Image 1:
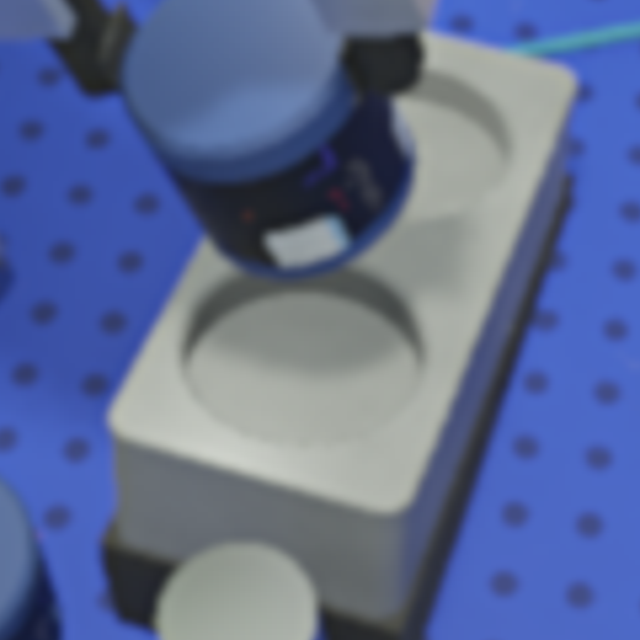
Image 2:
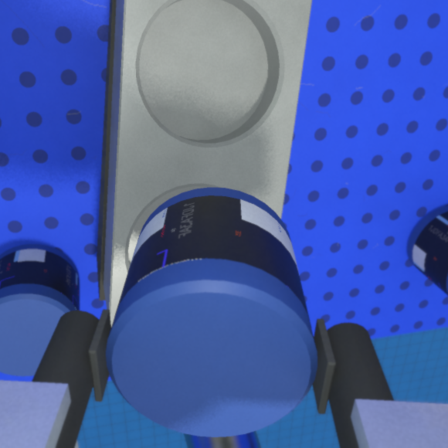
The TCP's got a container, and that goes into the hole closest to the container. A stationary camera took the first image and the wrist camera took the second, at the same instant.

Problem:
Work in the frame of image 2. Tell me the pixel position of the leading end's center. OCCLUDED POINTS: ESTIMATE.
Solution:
(214, 254)
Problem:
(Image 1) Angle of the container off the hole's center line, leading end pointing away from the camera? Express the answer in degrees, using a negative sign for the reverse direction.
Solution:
9
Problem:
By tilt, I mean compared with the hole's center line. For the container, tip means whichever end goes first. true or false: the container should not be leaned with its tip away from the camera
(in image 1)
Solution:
true
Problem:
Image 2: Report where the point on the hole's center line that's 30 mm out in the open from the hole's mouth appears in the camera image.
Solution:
(212, 277)
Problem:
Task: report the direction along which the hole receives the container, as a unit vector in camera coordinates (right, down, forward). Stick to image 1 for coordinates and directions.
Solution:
[-0.08, 0.73, 0.67]
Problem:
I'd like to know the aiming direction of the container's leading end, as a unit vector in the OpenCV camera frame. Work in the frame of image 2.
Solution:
[0.06, -0.49, 0.87]
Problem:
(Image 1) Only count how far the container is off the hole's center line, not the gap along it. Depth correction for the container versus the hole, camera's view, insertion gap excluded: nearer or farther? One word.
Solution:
nearer
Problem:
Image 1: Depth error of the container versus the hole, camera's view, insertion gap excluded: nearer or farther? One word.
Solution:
farther
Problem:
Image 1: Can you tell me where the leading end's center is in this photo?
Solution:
(310, 185)
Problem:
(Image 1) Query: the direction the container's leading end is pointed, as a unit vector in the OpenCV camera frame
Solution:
[0.24, 0.59, 0.77]
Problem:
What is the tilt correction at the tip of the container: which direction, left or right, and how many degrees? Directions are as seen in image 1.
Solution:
Left, 19°
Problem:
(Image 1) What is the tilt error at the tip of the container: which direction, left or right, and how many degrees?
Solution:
Right, 19°
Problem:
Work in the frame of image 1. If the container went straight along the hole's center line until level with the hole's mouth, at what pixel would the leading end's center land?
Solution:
(306, 301)
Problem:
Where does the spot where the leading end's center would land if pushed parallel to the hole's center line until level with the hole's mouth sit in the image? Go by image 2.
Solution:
(188, 222)
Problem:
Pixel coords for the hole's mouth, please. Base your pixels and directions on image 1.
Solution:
(304, 344)
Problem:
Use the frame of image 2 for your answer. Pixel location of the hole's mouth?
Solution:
(195, 252)
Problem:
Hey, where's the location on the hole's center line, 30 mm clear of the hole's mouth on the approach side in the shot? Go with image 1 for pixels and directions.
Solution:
(306, 263)
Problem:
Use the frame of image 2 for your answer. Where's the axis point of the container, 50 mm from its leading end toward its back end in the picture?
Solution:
(210, 357)
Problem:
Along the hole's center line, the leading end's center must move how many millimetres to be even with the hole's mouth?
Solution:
42 mm
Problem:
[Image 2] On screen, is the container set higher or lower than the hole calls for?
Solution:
higher
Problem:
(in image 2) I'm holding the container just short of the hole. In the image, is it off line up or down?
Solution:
up
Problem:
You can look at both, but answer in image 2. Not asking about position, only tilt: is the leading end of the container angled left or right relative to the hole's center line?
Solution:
right
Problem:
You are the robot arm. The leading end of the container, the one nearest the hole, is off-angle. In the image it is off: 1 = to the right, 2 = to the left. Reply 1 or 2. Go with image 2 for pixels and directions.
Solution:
1
